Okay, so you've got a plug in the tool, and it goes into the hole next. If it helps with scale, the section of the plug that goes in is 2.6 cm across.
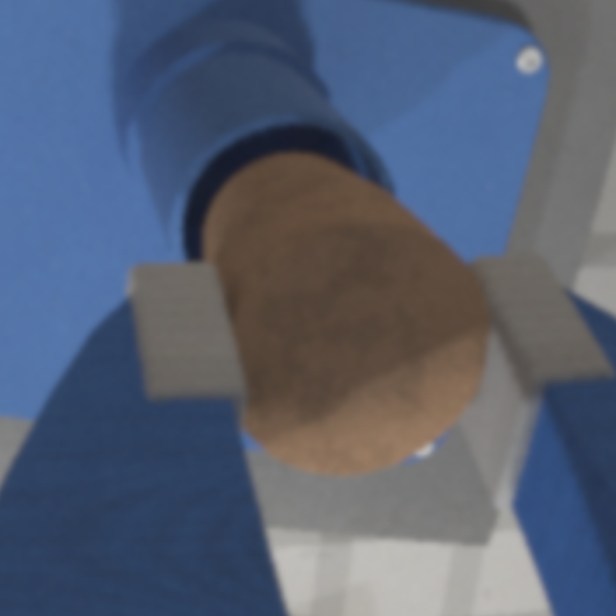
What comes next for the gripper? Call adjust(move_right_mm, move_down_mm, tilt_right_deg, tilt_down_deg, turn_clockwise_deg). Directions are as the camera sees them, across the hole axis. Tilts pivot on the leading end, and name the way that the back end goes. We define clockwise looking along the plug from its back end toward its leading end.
adjust(0.3, -0.2, 0, 0, 0)
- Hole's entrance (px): (286, 226)
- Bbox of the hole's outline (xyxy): [181, 123, 387, 325]
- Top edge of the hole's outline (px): (292, 123)
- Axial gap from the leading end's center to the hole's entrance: 3.0 mm
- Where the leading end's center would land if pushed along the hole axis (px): (283, 228)
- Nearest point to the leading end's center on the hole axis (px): (291, 234)
